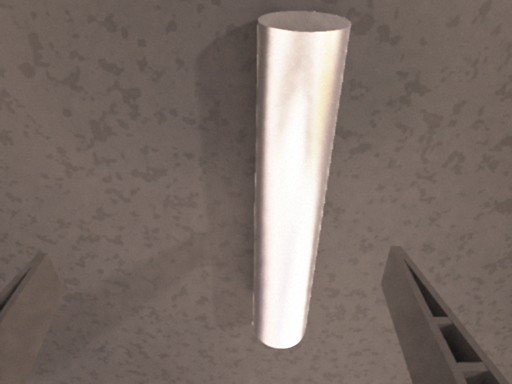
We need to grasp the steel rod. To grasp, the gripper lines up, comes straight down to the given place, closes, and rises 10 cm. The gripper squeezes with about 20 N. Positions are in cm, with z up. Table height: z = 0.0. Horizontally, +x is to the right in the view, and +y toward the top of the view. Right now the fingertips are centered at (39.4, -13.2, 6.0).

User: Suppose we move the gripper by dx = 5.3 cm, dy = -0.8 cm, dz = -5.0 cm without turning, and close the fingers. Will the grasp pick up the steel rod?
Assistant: Yes

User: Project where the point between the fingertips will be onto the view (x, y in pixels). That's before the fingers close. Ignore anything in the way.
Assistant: (352, 194)

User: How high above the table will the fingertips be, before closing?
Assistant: 1.0 cm
